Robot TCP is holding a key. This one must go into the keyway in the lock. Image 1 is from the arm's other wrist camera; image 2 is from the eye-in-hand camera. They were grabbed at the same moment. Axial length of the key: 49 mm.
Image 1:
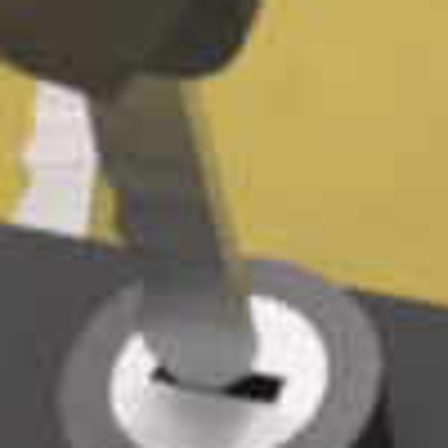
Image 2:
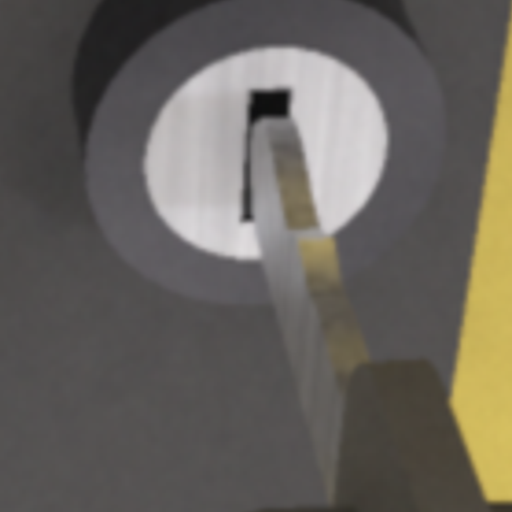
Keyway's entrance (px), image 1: (218, 379)
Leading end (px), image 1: (204, 375)
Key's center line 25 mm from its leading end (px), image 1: (133, 113)
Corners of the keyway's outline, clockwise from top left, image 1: (161, 351), (289, 377), (275, 407), (147, 380)
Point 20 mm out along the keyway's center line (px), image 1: (165, 176)
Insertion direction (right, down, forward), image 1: [0.17, 0.56, 0.81]
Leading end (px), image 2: (266, 144)
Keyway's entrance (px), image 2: (265, 156)
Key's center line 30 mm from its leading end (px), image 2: (365, 469)
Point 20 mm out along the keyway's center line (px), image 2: (326, 358)
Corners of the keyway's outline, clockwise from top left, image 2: (248, 88), (293, 86), (282, 221), (239, 223)
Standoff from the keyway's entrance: 0.2 mm
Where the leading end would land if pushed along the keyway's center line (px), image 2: (266, 143)
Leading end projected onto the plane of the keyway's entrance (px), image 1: (204, 376)
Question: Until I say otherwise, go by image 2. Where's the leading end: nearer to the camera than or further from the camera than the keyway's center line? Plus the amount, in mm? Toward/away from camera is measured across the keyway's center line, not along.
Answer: Nearer, 0.9 mm
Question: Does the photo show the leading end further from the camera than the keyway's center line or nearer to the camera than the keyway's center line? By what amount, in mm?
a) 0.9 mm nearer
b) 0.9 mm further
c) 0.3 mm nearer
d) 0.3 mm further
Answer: a
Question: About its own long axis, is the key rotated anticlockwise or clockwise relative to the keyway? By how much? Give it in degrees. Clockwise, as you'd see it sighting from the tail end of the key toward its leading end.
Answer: 0°
